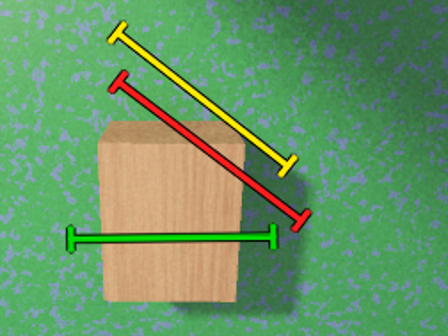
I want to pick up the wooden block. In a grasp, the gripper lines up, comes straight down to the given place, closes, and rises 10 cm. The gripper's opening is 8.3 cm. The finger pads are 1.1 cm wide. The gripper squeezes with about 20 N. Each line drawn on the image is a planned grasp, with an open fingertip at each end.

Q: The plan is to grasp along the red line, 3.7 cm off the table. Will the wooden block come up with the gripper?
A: No
